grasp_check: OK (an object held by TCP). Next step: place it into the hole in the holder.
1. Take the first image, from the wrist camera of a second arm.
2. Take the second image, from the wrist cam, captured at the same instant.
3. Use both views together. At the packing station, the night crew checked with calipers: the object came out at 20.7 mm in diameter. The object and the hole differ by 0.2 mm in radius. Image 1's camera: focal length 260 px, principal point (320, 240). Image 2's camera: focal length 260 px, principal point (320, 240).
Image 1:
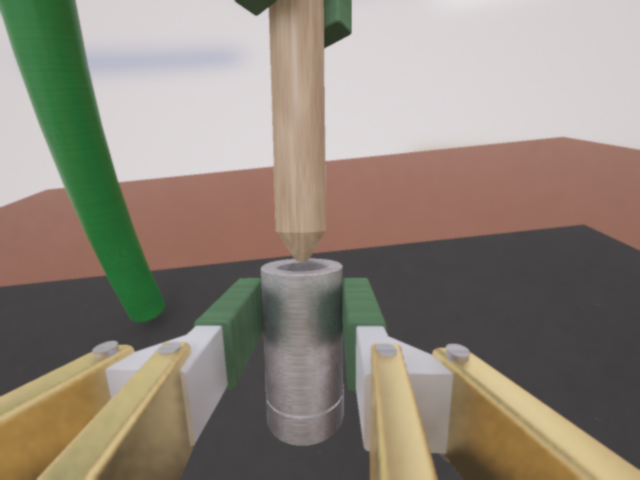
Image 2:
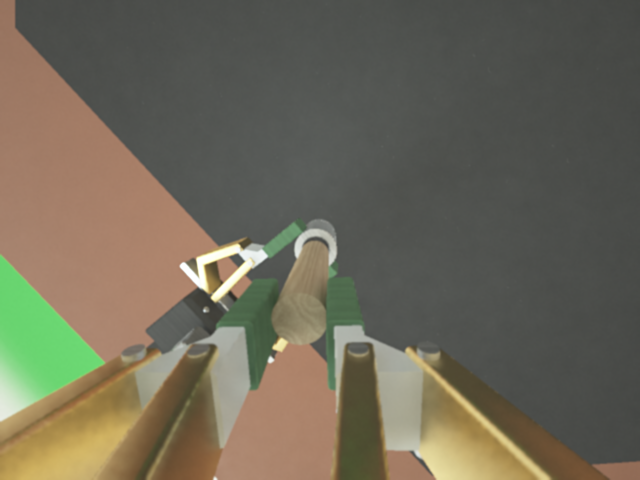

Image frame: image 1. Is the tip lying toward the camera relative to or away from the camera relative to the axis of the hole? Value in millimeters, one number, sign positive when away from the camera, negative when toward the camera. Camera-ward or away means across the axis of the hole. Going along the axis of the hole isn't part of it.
0
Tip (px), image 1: (301, 260)
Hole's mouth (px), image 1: (302, 265)
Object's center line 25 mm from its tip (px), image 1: (300, 199)
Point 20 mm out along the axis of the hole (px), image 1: (300, 217)
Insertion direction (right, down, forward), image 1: [0.02, 0.99, 0.10]
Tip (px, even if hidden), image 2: (315, 250)
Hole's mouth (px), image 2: (315, 250)
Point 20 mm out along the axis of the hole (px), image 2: (314, 256)
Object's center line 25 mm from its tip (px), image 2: (313, 259)
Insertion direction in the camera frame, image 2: [0.04, -0.19, 0.98]
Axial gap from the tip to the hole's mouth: 2 mm
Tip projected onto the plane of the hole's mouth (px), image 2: (315, 250)
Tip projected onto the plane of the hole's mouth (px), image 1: (302, 265)
